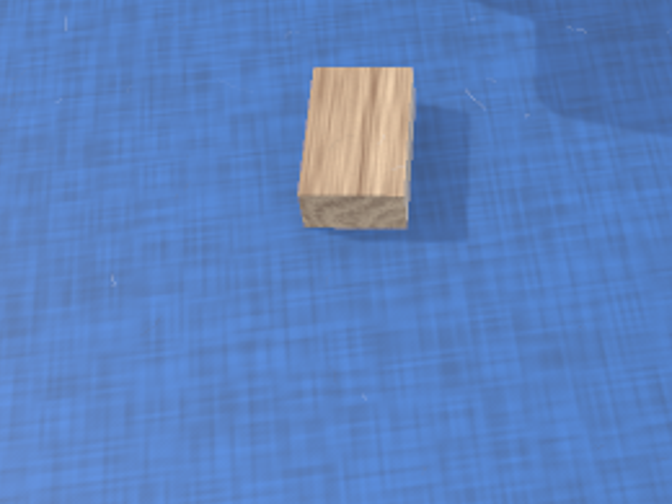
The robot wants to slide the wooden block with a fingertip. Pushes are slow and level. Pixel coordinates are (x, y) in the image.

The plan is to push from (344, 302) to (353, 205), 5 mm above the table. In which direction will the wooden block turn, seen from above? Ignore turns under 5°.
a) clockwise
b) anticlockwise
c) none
c

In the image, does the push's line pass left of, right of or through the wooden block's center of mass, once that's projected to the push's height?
Through it

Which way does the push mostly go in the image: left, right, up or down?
up
